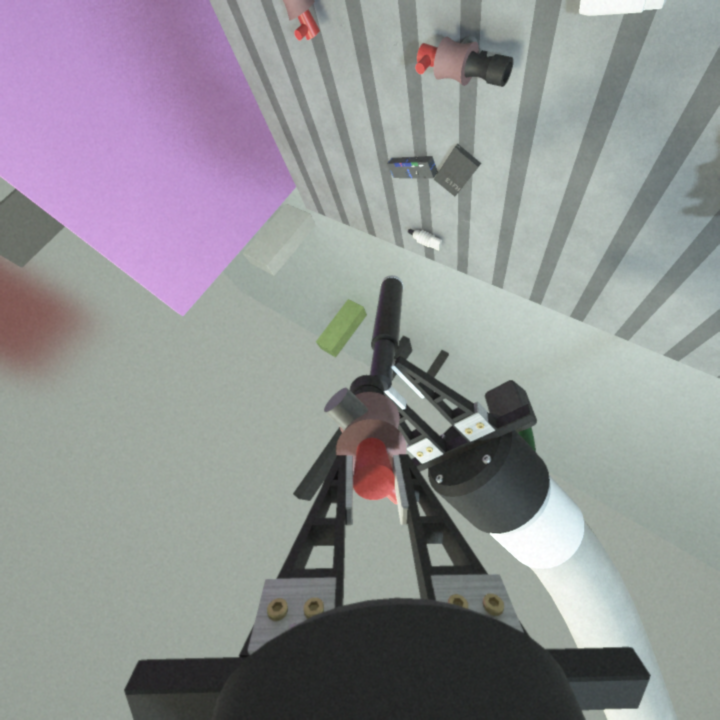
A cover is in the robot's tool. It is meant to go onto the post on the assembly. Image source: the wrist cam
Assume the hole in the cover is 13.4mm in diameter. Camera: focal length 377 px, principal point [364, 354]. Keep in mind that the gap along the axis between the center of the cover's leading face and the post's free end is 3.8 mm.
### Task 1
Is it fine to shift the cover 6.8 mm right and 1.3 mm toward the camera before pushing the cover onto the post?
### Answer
No. Swing the cover's tail end 6° left and 20° away from the camera, pivoting on its leading end. Then make that move, and slide it straight on.
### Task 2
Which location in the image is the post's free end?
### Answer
[379, 385]
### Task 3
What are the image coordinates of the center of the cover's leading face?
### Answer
[366, 390]
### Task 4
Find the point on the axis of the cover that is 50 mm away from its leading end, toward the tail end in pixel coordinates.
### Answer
[370, 440]
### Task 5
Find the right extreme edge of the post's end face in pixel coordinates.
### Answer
[387, 387]
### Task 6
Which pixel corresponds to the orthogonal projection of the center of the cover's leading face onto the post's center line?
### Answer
[379, 390]
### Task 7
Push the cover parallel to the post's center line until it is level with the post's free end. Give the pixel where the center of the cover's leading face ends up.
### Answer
[367, 385]
